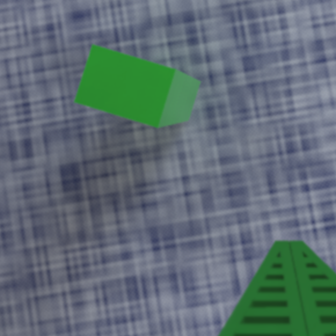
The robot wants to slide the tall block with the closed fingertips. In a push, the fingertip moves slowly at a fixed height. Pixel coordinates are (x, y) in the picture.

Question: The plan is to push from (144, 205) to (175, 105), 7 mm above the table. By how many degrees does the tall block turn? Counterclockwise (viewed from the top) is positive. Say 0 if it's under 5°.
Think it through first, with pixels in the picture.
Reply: In the picture, it goes mostly up.
The center of mass is at (149, 89). Projected to the push's height, it's at (164, 92).
The push's line passes right of the center of mass.
Pushing up, right of the center of mass, turns it counterclockwise.
Answer: 25
